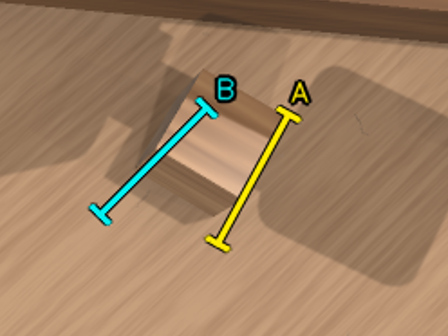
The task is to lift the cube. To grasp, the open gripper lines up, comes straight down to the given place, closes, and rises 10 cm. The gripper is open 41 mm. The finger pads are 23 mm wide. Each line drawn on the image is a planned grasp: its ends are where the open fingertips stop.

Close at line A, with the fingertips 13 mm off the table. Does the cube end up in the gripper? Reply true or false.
true
